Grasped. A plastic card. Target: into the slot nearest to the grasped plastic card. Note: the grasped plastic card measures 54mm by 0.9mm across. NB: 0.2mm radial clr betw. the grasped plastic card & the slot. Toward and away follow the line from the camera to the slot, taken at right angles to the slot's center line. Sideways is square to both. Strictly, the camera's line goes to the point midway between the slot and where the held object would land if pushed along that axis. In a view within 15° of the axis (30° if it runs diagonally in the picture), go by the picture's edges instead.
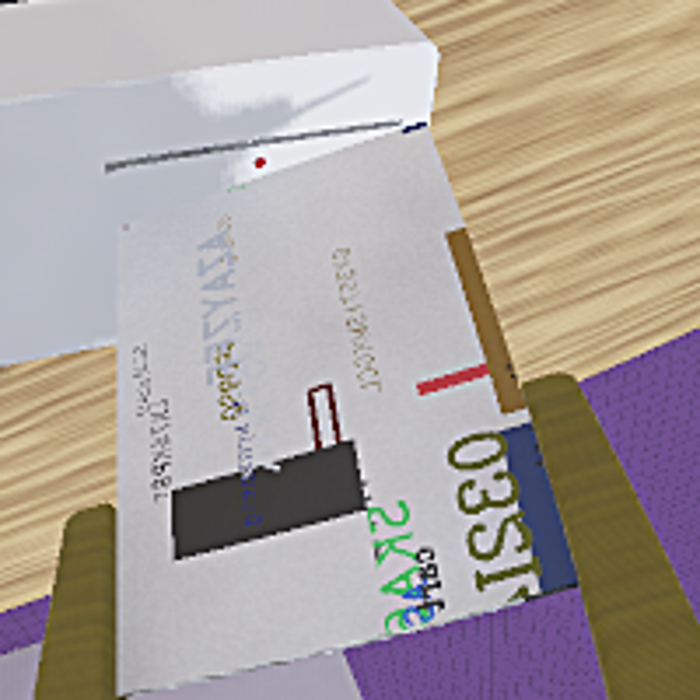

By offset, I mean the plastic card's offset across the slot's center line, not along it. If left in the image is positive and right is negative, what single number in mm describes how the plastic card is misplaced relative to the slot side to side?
+2 mm

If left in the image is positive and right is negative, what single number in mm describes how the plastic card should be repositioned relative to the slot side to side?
-2 mm

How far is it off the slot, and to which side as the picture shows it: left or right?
2 mm to the left

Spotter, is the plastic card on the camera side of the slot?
Yes

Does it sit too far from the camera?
No.

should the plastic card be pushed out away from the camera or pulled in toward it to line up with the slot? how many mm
pushed out away from the camera, 3 mm

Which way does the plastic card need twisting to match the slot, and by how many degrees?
Clockwise, 23°

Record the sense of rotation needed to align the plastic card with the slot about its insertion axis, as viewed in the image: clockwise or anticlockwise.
clockwise

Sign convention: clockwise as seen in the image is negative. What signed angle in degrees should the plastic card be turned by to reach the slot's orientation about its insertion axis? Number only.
-23

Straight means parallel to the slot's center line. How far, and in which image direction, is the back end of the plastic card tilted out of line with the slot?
13° to the left

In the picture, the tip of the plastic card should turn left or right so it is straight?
left

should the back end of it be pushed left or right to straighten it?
right
